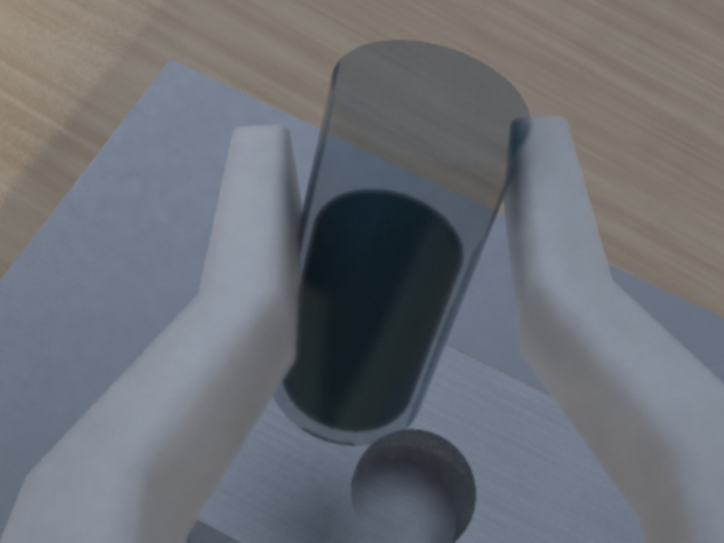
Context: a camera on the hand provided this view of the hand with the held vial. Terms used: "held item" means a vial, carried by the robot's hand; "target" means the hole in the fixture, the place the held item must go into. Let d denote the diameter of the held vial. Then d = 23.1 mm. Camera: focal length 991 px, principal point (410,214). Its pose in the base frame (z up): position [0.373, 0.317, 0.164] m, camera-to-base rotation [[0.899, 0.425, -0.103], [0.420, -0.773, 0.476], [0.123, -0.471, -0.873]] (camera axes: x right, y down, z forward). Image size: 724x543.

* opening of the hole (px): (414,491)
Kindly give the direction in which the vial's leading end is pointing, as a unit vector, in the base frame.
[0.04, -0.35, -0.94]
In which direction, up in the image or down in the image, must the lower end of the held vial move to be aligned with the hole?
down
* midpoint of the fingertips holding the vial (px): (401,167)
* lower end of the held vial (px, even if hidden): (345,383)
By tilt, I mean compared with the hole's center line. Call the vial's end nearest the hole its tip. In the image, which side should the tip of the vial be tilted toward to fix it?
Right
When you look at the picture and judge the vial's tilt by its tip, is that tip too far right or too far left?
The tip is too far left.
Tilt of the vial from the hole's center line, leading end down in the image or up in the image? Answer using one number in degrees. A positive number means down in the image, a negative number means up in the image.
19
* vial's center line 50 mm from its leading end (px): (427,114)
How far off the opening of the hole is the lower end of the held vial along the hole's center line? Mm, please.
Unclear when looking along the axis: probably 49 to 71 mm. A side view would settle it.
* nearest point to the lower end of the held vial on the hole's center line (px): (461,405)
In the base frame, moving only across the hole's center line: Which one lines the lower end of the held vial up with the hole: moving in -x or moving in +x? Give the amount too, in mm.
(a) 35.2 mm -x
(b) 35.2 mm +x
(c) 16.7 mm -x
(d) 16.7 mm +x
d
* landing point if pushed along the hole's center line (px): (327,474)
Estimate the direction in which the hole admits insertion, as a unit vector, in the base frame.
[0.00, 0.00, -1.00]
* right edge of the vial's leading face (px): (414,390)
